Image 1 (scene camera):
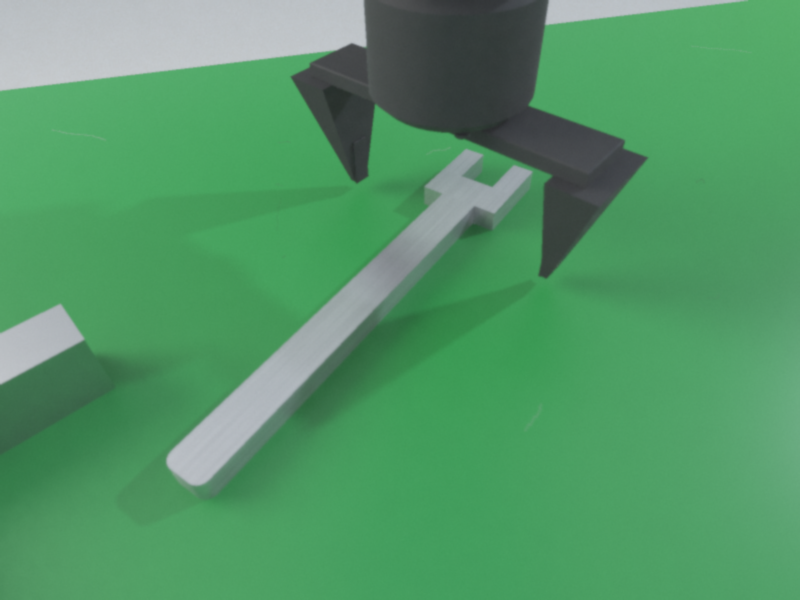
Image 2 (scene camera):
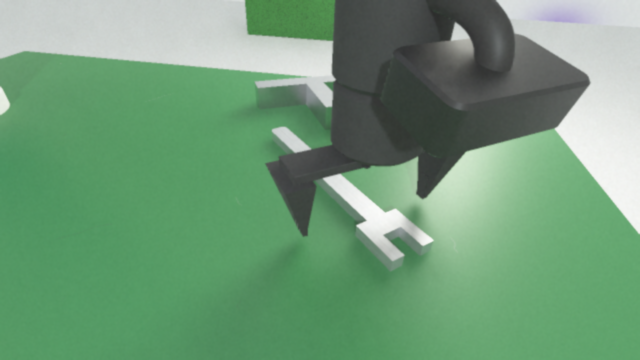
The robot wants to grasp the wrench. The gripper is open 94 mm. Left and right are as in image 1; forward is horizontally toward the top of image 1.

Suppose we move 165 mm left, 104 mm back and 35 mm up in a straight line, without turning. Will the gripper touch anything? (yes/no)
no
